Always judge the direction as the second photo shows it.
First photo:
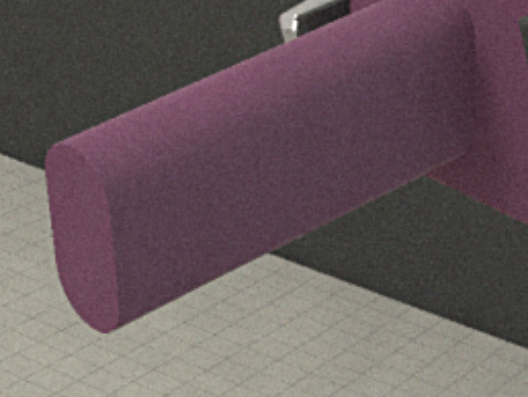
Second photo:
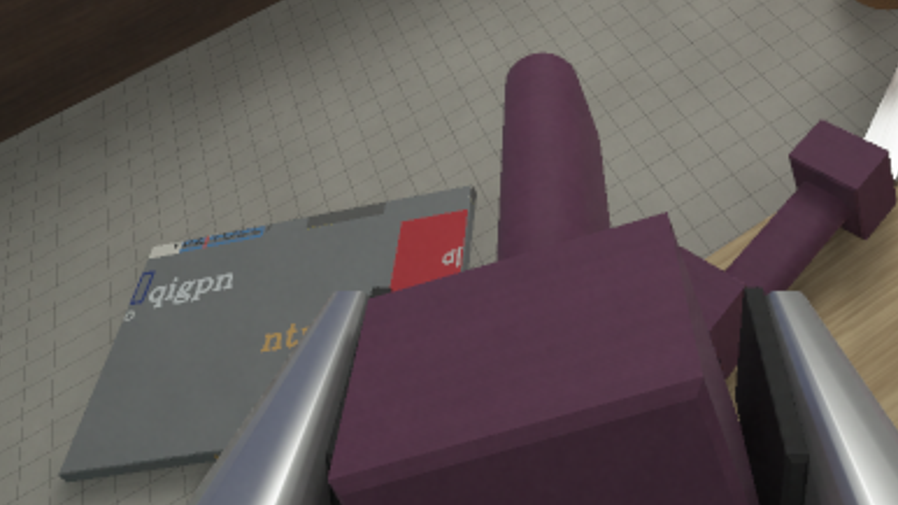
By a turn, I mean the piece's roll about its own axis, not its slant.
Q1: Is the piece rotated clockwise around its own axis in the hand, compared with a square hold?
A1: no

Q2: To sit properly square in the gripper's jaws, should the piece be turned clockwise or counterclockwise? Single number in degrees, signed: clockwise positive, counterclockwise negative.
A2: 18

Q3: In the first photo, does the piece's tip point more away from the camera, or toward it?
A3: toward
